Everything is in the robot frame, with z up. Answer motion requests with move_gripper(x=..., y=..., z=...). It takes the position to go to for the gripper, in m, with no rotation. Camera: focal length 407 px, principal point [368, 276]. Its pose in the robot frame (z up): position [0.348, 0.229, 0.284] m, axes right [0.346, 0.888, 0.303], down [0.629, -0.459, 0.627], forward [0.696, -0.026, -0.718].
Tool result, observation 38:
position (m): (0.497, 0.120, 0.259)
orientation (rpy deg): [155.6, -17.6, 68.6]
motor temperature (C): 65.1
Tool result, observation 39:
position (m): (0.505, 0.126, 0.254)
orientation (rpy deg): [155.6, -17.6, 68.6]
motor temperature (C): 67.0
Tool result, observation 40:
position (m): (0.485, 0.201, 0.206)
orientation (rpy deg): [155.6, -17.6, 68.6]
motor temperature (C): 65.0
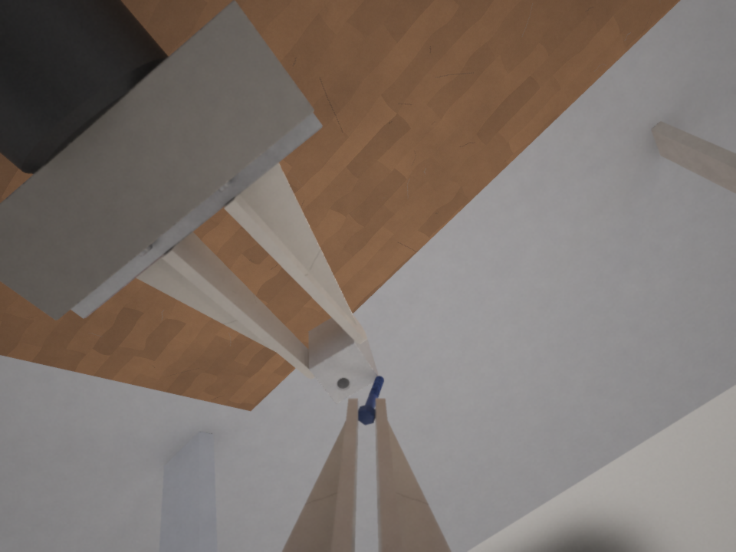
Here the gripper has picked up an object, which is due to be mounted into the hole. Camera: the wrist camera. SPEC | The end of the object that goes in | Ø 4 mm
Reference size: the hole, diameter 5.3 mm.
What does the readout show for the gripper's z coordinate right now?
0.206 m
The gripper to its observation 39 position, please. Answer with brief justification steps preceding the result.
Now at (0.485, 0.201, 0.206)
Move by (0.020, -0.075, 0.048)
x: 0.485 + 0.020 = 0.505
y: 0.201 - 0.075 = 0.126
z: 0.206 + 0.048 = 0.254
Answer: move_gripper(x=0.505, y=0.126, z=0.254)
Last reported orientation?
[155.6, -17.6, 68.6]
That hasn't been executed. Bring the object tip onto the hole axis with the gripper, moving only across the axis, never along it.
move_gripper(x=0.480, y=0.186, z=0.204)
